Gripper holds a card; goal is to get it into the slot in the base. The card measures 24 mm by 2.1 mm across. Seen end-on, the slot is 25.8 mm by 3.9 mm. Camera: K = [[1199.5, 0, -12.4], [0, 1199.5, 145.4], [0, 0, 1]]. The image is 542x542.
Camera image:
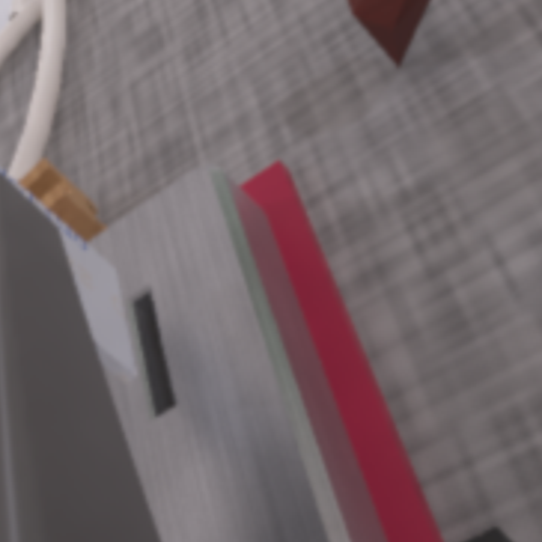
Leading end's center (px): (121, 324)
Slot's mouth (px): (150, 348)
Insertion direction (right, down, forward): [0.67, 0.59, 0.45]
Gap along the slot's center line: 8 mm
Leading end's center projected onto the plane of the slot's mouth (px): (152, 350)
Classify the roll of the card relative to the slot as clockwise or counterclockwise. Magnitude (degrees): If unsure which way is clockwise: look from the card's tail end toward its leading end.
0°
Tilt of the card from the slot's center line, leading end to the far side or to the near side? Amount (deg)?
0°
